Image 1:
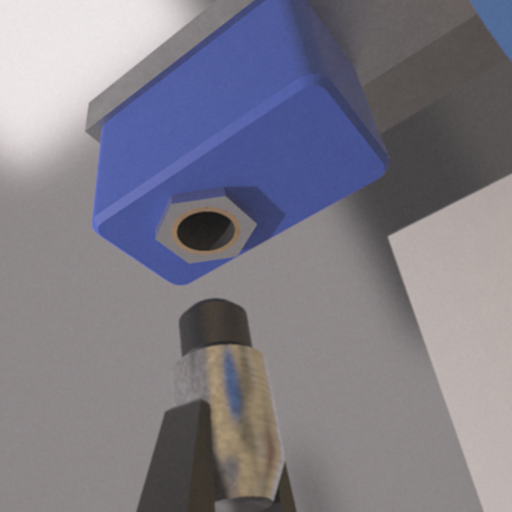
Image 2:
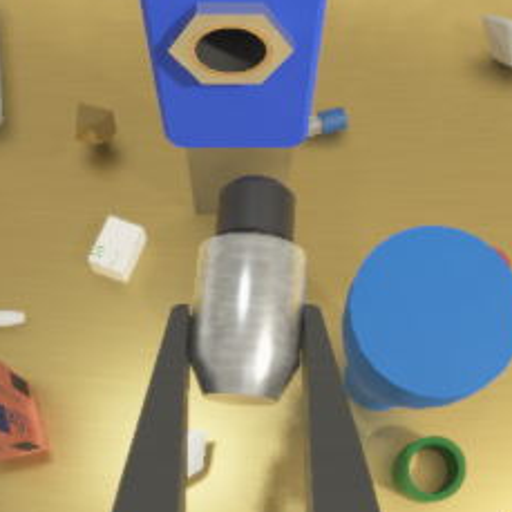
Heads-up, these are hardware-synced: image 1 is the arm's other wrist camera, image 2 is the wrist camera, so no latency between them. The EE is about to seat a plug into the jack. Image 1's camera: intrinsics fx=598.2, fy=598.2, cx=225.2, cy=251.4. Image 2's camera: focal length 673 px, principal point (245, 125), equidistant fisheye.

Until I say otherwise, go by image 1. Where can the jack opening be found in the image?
(206, 231)
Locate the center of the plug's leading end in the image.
(211, 311)
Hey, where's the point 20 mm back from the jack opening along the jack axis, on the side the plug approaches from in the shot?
(210, 292)
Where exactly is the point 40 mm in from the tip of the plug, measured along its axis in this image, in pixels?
(236, 498)
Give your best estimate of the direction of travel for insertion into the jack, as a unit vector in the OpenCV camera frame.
[-0.07, -0.75, 0.65]
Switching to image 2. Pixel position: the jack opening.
(230, 51)
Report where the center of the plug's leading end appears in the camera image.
(258, 188)
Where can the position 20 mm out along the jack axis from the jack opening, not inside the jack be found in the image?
(229, 129)
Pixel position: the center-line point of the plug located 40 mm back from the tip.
(240, 391)
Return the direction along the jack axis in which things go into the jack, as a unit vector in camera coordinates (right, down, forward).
[0.00, -0.84, 0.54]
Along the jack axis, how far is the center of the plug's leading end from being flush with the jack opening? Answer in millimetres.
31 mm
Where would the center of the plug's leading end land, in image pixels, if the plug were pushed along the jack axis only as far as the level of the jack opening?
(256, 63)
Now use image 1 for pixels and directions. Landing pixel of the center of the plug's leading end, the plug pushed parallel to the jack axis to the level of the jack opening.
(205, 212)
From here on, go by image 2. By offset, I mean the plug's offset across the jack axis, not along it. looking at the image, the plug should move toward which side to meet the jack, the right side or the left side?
the left side
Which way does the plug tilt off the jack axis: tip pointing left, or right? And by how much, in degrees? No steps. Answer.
Right, 5 degrees
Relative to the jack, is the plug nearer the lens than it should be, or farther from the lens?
Farther
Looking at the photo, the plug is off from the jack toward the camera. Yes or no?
No
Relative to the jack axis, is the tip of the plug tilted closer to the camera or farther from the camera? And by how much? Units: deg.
0 degrees
